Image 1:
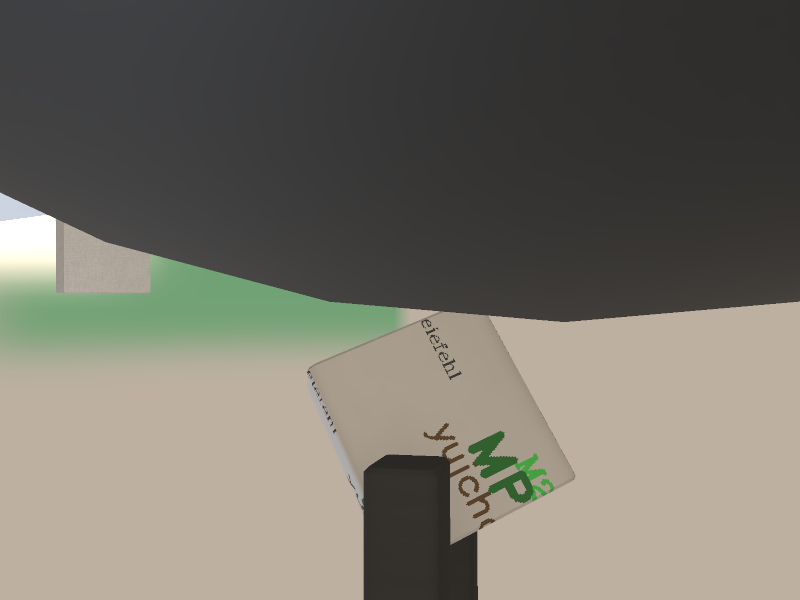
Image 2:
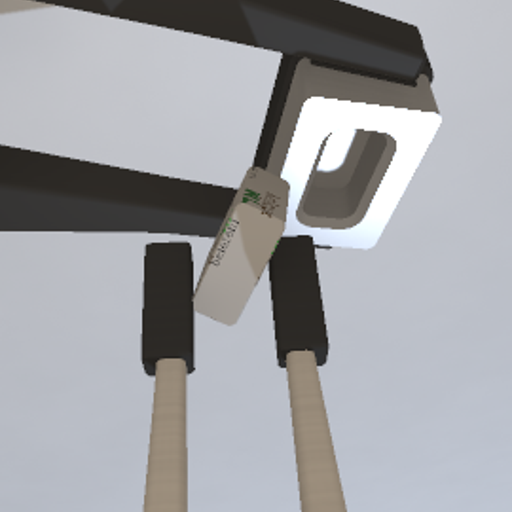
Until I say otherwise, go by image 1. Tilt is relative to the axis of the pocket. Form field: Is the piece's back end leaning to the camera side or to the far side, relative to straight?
The back end leans 15° to the camera side.
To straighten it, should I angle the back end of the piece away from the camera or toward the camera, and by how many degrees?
Away from the camera, 15 degrees
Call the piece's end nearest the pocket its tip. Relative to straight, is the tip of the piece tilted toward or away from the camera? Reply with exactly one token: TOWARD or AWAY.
AWAY
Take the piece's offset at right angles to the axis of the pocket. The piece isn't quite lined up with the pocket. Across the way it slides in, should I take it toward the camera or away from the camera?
away
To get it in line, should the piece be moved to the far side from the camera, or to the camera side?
To the far side from the camera, 23 mm.
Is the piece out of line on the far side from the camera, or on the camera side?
On the camera side, 23 mm.
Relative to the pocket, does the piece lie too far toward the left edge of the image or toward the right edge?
It lies too far toward the left edge.
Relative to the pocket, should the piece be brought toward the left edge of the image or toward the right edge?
It should be brought toward the right edge.
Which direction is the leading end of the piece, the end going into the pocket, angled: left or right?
left
